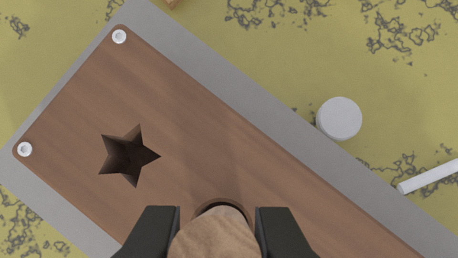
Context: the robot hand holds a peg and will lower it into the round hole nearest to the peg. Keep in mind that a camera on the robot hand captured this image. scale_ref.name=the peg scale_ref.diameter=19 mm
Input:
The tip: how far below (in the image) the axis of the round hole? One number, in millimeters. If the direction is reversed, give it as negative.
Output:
-0.2
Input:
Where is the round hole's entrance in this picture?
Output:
(221, 230)
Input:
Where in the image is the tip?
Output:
(223, 230)
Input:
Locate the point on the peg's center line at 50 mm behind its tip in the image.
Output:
(219, 242)
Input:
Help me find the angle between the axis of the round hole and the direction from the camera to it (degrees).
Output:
4.1 degrees
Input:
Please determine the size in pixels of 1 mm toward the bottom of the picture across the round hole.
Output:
2.6
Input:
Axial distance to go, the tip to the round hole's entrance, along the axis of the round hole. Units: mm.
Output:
Unclear from nearly end-on: about 0 to 8 mm. A look from the side would help.
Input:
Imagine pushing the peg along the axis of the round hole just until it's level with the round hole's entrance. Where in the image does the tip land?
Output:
(223, 229)
